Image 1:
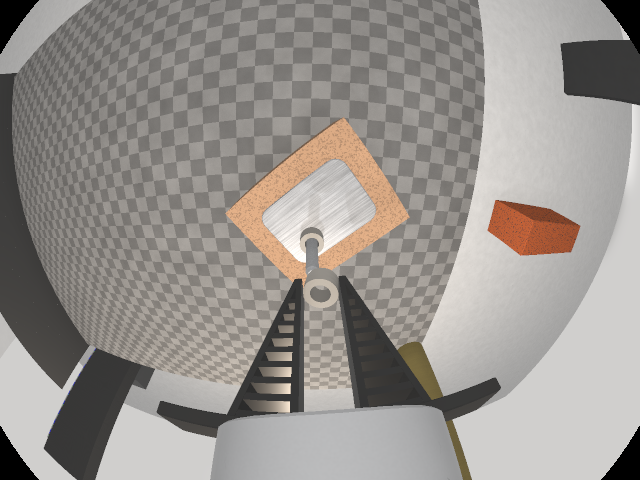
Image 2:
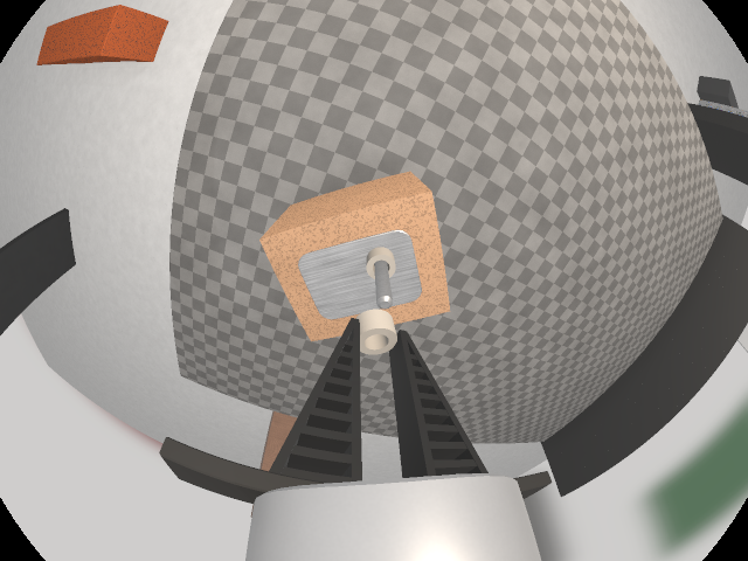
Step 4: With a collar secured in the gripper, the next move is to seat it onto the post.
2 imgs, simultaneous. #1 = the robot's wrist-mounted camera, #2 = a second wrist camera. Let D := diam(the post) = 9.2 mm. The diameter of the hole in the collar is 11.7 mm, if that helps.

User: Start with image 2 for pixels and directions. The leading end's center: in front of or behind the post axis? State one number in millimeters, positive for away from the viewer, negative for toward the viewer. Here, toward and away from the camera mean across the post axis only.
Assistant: 0.4
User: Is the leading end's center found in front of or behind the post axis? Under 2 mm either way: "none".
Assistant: none
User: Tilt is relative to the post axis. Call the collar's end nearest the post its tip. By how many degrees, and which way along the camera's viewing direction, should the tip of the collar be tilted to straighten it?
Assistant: 7° away from the camera
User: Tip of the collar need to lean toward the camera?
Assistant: No
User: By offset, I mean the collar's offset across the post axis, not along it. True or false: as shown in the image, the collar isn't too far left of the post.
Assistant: False
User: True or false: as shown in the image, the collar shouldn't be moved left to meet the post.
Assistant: True
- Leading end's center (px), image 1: (322, 281)
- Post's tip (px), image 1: (312, 273)
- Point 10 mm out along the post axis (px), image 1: (312, 282)
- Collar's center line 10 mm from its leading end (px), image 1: (320, 291)
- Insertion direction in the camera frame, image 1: [-0.04, -0.44, 0.90]
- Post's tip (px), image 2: (384, 304)
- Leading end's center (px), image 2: (373, 323)
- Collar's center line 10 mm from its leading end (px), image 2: (375, 338)
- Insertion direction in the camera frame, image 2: [-0.03, -0.52, 0.85]
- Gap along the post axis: 14.2 mm
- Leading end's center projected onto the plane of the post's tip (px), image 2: (372, 306)
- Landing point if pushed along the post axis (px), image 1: (321, 269)
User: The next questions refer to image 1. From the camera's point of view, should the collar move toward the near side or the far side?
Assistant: Toward the far side.
